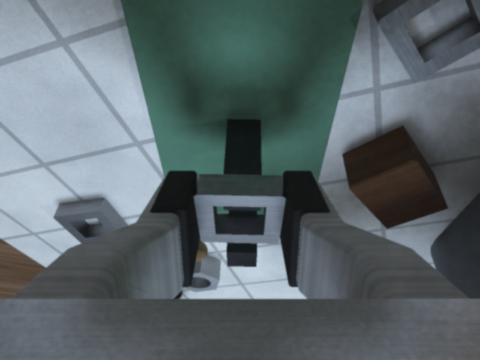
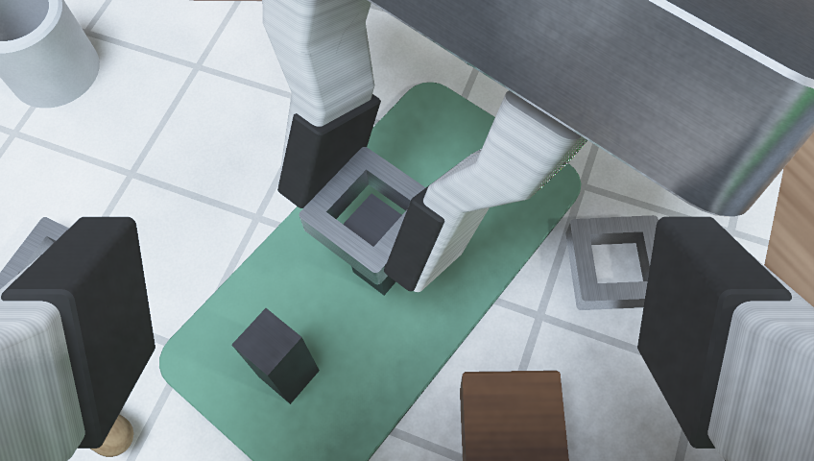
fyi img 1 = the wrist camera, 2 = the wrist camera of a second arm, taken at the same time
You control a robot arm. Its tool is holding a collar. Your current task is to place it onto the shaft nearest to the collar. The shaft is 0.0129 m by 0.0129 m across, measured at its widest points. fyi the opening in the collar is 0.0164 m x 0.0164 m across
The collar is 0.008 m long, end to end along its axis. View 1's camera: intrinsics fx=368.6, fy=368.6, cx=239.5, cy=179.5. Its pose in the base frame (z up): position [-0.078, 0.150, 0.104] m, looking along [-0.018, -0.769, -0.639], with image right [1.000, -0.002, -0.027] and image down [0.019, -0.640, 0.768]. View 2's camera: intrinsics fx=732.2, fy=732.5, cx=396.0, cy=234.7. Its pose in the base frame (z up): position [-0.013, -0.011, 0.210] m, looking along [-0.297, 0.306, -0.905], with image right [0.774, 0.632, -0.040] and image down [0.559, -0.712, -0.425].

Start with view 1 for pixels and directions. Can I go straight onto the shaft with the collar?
Yes. It's lined up and straight, so slide it straight on.

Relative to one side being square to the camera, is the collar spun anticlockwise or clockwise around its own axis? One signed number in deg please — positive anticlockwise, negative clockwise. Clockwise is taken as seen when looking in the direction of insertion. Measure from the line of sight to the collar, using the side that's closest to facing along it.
1

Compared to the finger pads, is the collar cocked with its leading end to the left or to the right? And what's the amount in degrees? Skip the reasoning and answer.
Right, 2 deg
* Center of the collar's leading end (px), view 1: (240, 200)
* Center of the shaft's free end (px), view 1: (242, 199)
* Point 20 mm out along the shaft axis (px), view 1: (240, 252)
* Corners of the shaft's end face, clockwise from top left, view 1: (222, 187), (261, 188), (260, 210), (223, 210)
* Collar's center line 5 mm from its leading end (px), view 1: (239, 212)
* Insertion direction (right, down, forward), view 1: [0.03, -0.77, 0.64]
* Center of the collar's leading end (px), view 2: (372, 221)
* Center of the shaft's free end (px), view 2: (374, 222)
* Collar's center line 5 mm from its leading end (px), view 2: (370, 213)
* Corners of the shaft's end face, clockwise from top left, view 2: (371, 193), (407, 218), (377, 252), (341, 225)
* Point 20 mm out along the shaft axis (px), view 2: (368, 186)
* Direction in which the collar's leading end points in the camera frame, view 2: [0.04, 0.42, 0.90]
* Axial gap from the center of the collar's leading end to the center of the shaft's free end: 0.2 mm
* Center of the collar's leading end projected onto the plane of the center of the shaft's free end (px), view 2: (372, 221)
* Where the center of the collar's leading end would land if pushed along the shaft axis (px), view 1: (240, 199)
